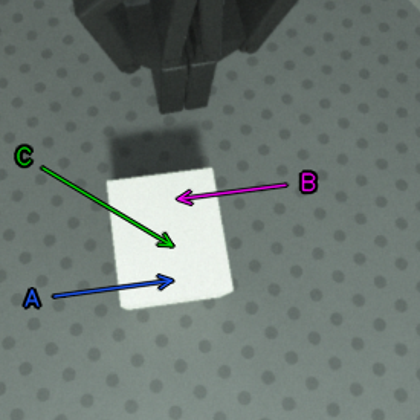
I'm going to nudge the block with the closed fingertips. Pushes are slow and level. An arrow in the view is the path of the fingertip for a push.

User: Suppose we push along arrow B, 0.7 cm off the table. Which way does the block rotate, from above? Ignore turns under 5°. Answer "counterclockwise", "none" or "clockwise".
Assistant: counterclockwise

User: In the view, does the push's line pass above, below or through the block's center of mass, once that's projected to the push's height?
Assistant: Above it

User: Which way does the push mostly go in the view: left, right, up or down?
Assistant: left

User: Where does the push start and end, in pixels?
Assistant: From (286, 185) to (178, 199)
